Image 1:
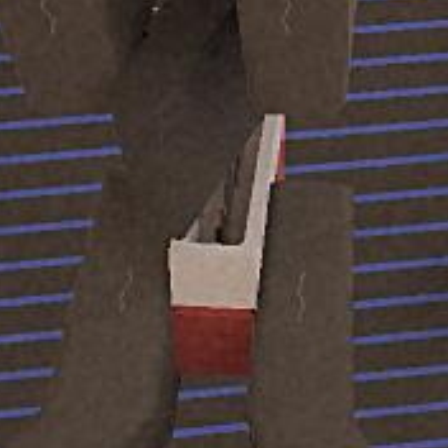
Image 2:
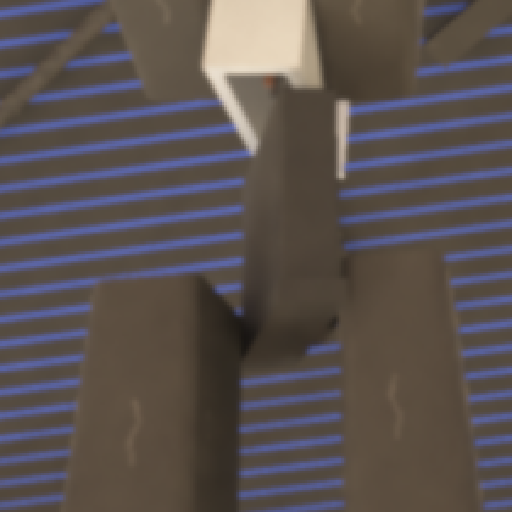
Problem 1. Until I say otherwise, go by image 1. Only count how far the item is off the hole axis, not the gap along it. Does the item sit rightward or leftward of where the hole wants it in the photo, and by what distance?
Leftward, 2 mm
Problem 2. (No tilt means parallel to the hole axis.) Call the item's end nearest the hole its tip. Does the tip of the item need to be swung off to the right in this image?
No.
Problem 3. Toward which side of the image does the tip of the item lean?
Right
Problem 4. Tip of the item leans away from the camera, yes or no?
No
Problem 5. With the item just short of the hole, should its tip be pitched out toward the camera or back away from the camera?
Back away from the camera
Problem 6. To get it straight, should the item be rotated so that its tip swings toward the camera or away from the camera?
Away from the camera
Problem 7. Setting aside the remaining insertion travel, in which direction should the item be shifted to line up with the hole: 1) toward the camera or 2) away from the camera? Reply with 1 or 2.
2
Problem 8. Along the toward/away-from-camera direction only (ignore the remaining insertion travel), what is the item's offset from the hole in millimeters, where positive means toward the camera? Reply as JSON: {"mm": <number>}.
{"mm": 2}
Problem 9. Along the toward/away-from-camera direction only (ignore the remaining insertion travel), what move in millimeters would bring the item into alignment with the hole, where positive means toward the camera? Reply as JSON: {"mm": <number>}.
{"mm": -2}
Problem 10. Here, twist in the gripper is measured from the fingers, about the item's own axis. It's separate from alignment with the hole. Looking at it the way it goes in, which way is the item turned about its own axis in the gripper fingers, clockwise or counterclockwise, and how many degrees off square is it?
19° clockwise
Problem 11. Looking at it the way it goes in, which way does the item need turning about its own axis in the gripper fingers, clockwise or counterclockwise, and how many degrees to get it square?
19° counterclockwise
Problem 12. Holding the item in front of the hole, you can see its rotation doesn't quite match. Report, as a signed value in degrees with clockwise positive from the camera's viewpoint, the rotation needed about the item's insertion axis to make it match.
-19 degrees
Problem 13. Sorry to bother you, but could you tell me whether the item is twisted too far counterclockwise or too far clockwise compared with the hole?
Clockwise
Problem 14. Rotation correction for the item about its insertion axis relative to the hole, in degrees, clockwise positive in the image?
-19
